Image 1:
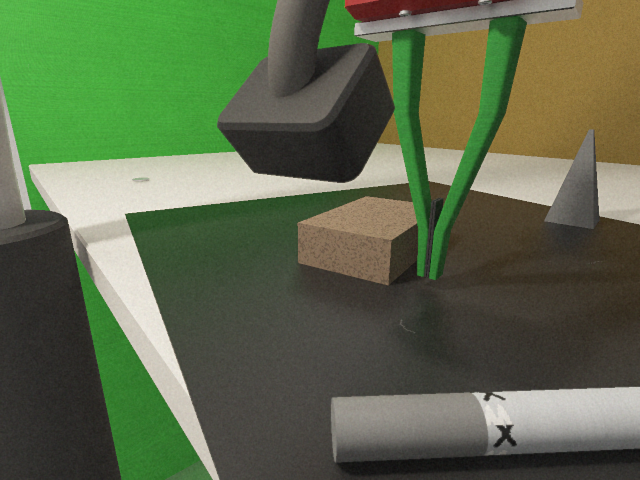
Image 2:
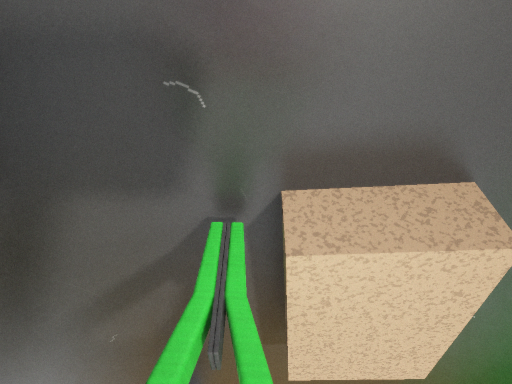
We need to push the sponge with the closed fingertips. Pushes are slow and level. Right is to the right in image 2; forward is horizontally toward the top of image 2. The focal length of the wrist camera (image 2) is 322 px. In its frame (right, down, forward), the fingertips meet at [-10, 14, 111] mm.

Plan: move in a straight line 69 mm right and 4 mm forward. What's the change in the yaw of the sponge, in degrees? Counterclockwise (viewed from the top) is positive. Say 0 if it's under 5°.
-46

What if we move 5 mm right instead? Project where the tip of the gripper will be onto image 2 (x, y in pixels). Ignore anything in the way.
[243, 232]

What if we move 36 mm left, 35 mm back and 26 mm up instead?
[126, 350]
